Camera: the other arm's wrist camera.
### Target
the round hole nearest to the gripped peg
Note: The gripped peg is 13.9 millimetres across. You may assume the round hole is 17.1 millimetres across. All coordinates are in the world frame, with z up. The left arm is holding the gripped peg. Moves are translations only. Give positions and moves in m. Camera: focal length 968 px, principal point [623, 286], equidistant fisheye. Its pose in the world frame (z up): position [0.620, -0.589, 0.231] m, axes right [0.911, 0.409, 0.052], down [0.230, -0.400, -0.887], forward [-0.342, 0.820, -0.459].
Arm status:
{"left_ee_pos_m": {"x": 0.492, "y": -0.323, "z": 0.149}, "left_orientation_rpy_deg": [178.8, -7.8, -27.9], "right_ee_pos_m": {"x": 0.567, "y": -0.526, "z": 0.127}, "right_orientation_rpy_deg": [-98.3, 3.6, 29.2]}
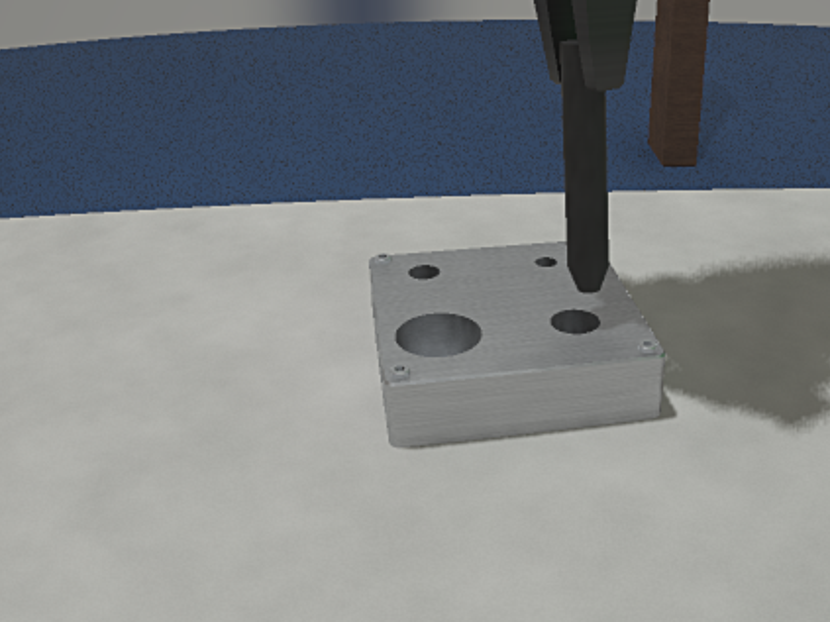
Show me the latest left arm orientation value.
[178.8, -7.8, -27.9]
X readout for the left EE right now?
0.492 m
